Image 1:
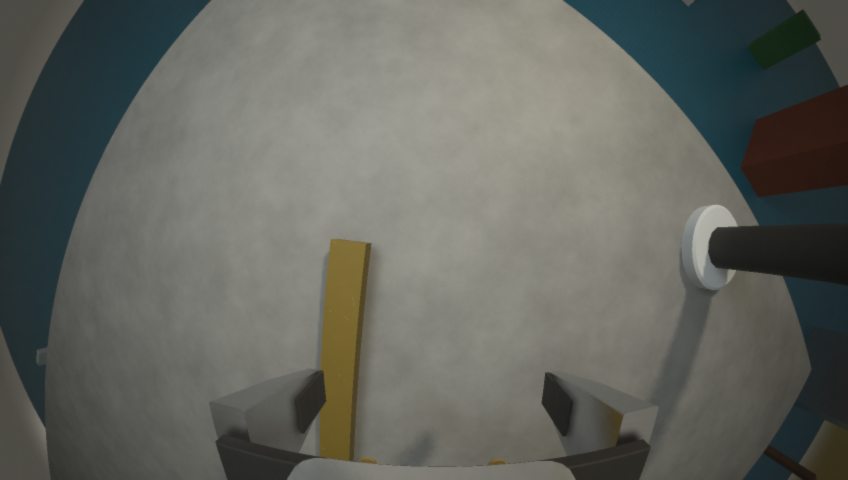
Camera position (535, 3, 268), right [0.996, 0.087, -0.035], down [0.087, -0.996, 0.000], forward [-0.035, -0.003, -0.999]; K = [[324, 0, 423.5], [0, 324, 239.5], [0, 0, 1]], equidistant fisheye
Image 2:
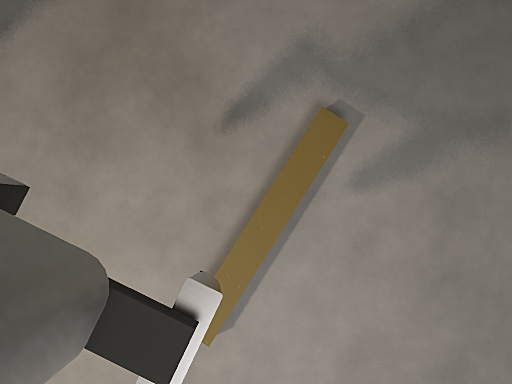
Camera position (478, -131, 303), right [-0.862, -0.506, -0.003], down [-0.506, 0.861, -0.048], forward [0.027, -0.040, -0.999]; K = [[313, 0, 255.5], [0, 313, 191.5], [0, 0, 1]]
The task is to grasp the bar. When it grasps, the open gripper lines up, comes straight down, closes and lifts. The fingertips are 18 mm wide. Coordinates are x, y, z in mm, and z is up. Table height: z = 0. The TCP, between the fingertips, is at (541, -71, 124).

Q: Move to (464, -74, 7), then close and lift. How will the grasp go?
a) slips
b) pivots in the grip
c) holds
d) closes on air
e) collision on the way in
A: c

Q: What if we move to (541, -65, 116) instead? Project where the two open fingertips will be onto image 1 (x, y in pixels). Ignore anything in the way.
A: (330, 369) and (540, 371)

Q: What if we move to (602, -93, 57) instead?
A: (440, 384) and (585, 375)

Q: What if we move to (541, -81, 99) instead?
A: (338, 383) and (527, 385)

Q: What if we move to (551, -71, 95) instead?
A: (357, 368) and (544, 367)

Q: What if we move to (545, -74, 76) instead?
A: (354, 360) and (525, 361)

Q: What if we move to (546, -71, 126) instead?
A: (333, 390) and (553, 390)

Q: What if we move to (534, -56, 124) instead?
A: (312, 357) and (535, 360)

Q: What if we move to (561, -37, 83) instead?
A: (381, 310) and (561, 308)
